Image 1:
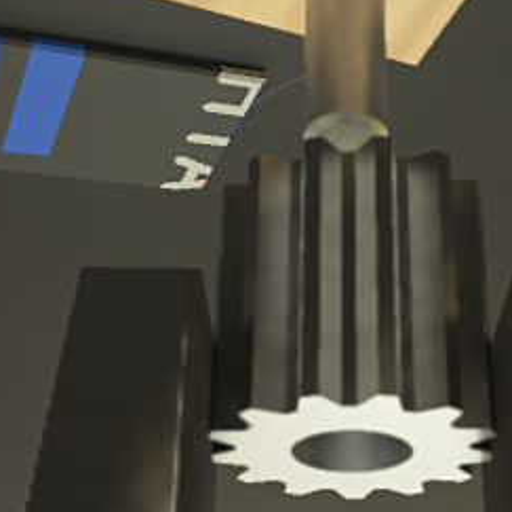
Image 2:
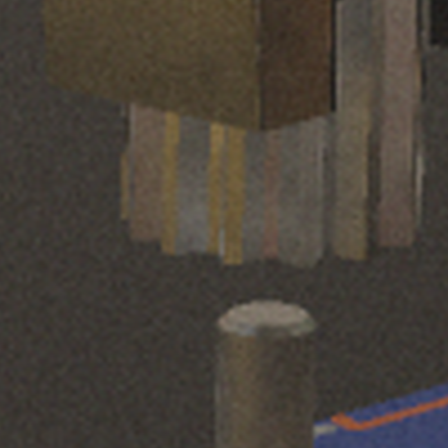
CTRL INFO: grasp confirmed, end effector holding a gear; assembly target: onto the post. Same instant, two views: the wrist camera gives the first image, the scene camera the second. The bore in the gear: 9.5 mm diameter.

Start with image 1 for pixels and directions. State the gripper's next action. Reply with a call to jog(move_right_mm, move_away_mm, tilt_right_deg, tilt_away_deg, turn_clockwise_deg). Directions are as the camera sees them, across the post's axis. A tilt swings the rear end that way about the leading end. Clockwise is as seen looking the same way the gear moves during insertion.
jog(-0.4, 0.5, 0, 0, 0)
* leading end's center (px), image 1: (350, 212)
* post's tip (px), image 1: (345, 145)
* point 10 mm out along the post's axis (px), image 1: (346, 244)
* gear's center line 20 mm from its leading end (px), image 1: (351, 434)
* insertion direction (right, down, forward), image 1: [0.02, -0.90, 0.44]
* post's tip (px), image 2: (267, 313)
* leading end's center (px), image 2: (272, 225)
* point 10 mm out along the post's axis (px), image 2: (271, 186)
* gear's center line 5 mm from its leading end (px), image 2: (274, 161)
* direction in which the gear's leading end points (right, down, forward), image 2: [-0.06, 0.97, 0.24]
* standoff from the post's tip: 7.1 mm
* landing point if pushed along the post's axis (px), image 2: (269, 316)
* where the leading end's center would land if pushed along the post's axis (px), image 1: (350, 142)
